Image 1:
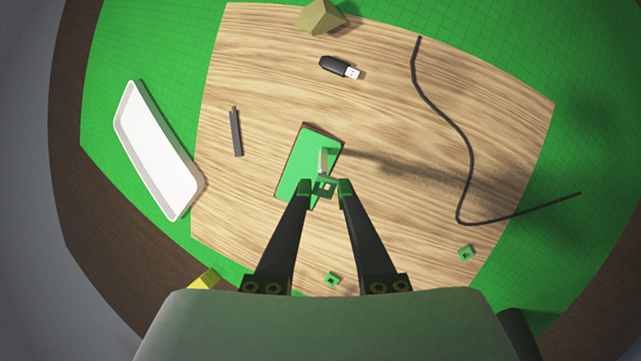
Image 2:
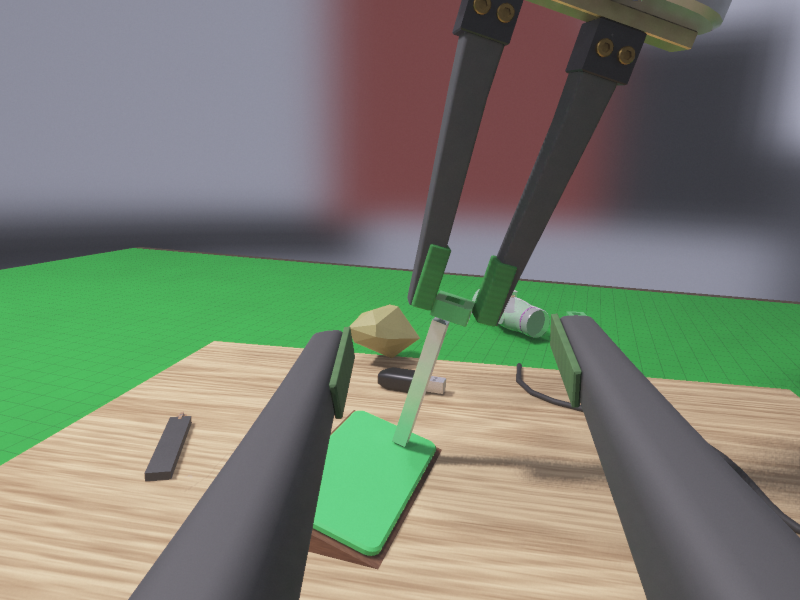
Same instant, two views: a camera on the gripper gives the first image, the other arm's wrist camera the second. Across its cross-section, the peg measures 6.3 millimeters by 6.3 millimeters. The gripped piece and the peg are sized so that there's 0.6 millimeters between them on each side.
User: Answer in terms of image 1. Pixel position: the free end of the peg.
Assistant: [322, 174]
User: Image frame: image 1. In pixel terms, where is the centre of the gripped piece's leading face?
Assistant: [324, 184]
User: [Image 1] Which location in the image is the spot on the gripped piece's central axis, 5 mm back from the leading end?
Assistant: [324, 187]
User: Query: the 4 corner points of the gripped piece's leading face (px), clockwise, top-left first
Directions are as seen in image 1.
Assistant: [318, 171], [337, 178], [331, 196], [311, 190]
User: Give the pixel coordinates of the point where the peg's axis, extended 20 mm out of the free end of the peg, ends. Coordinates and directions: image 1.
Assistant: [322, 185]
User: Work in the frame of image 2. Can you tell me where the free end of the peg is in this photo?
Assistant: [442, 318]
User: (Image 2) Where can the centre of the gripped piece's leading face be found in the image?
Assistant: [450, 316]
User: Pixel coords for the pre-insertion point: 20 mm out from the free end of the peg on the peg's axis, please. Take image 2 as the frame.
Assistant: [457, 272]
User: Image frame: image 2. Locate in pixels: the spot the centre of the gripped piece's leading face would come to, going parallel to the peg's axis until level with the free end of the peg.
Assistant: [447, 324]
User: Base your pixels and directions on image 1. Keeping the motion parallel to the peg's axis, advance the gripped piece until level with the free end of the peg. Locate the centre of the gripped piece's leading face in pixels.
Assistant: [324, 182]
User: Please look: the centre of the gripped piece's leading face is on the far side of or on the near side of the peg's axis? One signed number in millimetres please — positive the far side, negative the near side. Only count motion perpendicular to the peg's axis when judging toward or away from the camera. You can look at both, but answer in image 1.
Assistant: 6.5
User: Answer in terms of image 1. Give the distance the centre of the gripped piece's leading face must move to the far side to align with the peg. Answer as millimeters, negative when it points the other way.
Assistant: -6.5
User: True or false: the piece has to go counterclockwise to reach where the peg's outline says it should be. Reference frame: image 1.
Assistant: False.
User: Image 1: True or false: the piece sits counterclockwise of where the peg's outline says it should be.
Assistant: True.
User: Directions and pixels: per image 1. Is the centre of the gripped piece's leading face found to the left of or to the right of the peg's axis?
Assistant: Right
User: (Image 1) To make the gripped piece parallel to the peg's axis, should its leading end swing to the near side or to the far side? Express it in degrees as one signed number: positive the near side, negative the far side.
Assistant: 1
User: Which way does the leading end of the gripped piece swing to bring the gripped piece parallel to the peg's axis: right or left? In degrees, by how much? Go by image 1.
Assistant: 1 degree left
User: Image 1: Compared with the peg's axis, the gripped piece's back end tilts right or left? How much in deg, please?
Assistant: 1 degree left
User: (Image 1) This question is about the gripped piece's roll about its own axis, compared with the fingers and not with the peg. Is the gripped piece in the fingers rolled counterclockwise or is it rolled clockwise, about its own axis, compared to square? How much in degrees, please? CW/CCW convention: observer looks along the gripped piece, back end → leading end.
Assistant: 19 degrees clockwise
